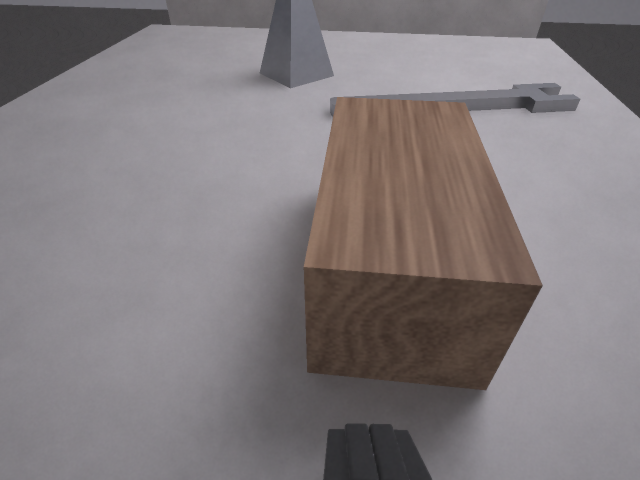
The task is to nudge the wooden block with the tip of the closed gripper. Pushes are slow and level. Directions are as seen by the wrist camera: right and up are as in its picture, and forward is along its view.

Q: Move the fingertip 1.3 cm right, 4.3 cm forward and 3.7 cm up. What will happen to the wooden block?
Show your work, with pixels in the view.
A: The push goes from [367, 456] to [393, 269].
In the view, it goes mostly up.
The center of mass is at [398, 217]. Projected to the push's height, it's at [403, 185].
The push's line passes through the center of mass.
Pushing up, through the center of mass, slides it with almost no turn.
Answer: It slides along with almost no turn.

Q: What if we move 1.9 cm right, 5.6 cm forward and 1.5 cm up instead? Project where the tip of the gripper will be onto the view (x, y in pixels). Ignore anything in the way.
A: [403, 329]

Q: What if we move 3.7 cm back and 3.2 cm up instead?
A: [404, 353]

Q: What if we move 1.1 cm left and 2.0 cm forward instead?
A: [318, 415]

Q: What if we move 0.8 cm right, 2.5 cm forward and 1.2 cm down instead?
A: [385, 450]

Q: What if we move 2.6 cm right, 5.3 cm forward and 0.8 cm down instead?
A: [424, 396]

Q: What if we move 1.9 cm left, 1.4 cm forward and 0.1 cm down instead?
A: [285, 428]
